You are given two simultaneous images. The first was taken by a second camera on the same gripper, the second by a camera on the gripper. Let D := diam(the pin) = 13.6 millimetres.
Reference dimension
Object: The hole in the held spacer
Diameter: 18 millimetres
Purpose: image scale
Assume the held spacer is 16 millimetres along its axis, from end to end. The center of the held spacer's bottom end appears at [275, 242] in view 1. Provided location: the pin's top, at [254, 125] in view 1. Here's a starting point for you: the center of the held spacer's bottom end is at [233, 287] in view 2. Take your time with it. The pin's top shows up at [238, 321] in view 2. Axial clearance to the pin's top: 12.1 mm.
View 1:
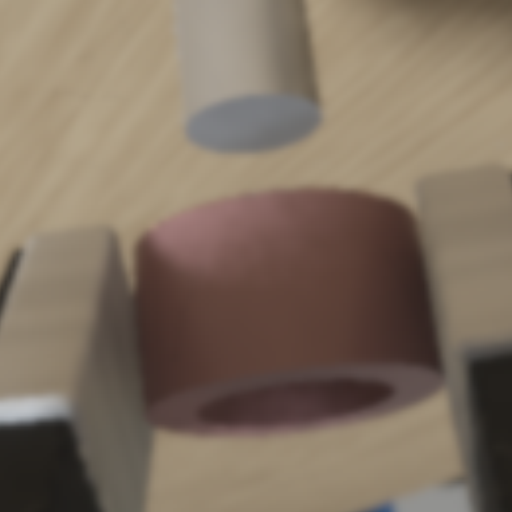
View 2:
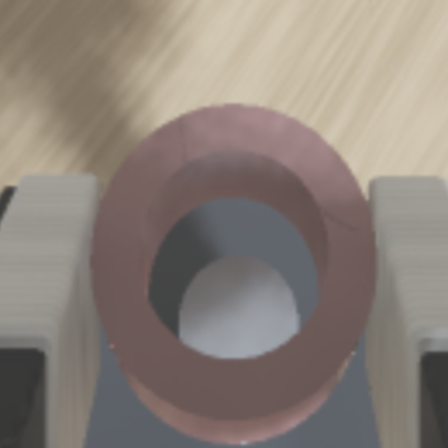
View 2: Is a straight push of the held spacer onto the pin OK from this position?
Yes. It's lined up and straight, so guide it straight on.
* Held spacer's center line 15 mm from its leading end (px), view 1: [294, 396]
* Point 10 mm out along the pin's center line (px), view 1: [265, 220]
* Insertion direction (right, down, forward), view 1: [-0.12, -0.83, 0.54]
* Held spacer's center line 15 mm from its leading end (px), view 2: [234, 250]
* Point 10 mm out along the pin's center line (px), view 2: [239, 300]
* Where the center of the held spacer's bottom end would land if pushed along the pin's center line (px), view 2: [233, 313]
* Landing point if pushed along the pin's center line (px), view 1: [261, 127]
